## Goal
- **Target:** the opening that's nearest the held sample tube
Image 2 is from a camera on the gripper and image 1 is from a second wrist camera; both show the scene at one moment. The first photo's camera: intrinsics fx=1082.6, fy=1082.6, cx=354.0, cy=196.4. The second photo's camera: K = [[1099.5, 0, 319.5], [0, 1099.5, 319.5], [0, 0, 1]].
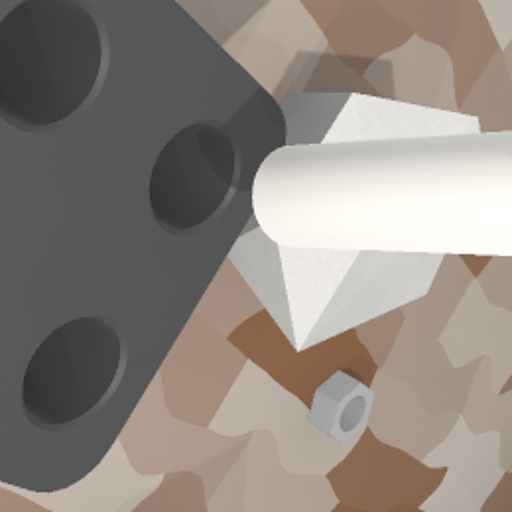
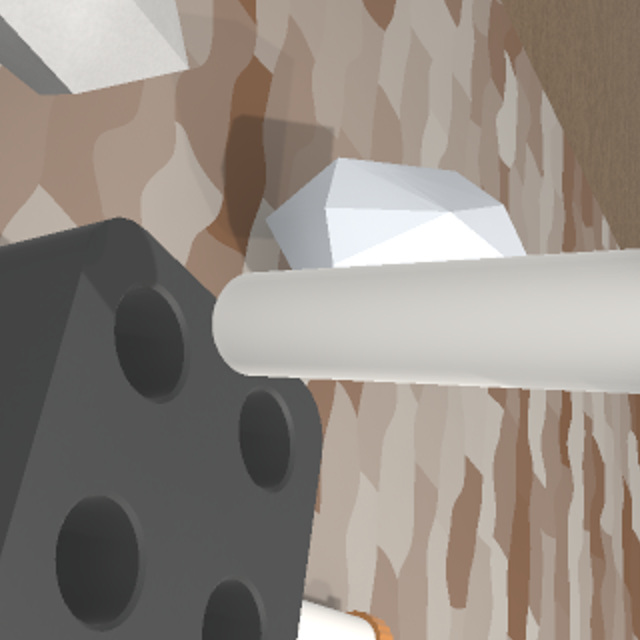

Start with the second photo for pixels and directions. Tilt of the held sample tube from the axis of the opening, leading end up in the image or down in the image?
up
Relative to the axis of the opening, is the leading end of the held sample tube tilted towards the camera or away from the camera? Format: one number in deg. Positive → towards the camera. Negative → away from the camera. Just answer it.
-20
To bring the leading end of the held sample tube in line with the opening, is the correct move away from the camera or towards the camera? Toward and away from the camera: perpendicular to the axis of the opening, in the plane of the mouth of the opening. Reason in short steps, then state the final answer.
The second photo: leading end at (249, 324), opening at (154, 341)
The first photo: leading end at (288, 196), opening at (196, 178)
Let g be the gap along the axis, d the offset away from the second photo's camera, and s the offset downward in the second photo
s ≈ -0.1 mm
In the second photo it looks 12.1 mm out along the axis: 0.81 g + 0.59 d = 12.1
In the first photo it looks -2.9 mm across the axis (down is positive): 0.89 d + 0.45 s = -2.9
Solving: g = 17.3 mm, d = -3.2 mm
Answer: away
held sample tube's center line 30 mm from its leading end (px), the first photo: (461, 194)
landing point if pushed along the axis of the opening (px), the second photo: (140, 343)
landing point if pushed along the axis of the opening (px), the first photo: (199, 156)
